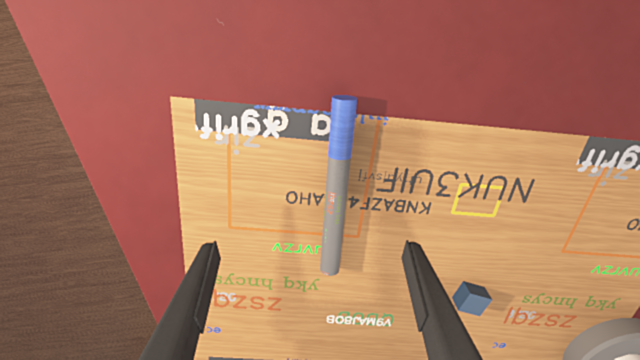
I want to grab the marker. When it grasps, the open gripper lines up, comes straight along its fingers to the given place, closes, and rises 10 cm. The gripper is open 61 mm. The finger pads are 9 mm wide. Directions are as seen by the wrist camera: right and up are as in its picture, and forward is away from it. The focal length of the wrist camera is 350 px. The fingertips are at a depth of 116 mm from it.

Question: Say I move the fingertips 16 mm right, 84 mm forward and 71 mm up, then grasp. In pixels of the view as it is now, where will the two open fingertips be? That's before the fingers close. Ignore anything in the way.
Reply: (289, 95) and (396, 96)

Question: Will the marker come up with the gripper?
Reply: No
